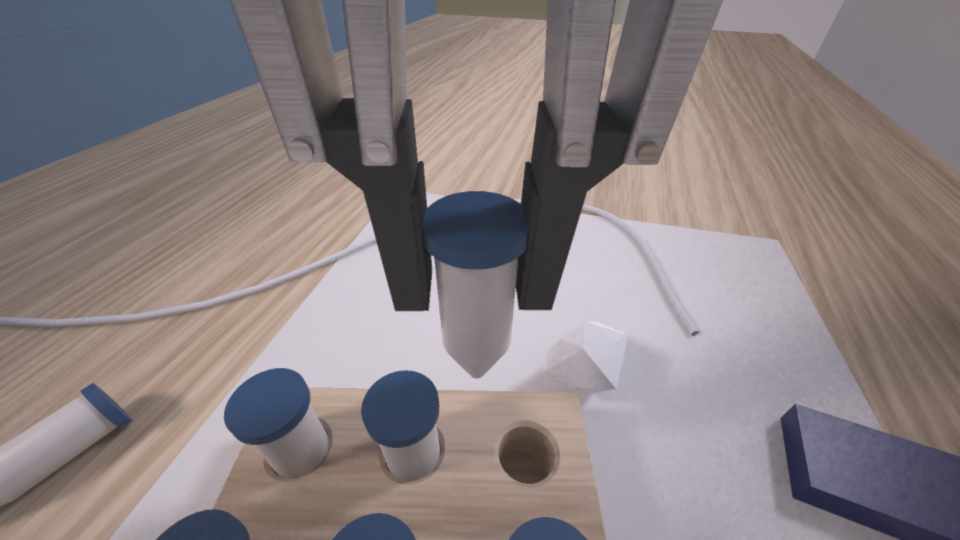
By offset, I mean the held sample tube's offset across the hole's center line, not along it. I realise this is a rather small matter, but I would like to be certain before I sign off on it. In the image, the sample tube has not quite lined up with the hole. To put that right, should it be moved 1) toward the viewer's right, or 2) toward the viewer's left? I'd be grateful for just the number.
1
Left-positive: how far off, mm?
23.1 mm
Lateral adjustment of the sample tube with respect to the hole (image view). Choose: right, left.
Right
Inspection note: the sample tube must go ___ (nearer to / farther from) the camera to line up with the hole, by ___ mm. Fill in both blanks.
Nearer to, 8.2 mm
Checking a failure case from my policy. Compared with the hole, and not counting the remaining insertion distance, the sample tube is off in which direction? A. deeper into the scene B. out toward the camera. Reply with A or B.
A
